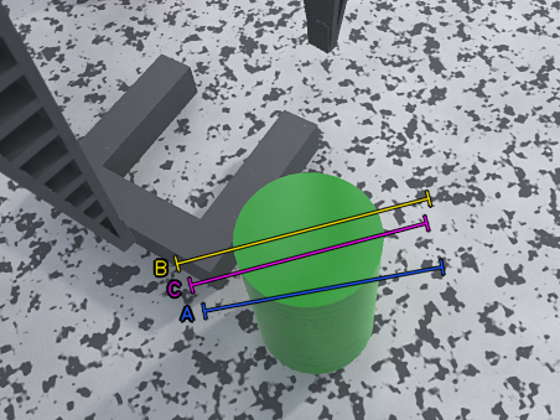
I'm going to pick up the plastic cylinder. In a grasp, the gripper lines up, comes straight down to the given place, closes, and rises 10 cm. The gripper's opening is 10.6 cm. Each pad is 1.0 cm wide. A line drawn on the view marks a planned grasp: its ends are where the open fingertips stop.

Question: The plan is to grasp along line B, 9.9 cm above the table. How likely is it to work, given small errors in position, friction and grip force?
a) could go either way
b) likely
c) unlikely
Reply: c
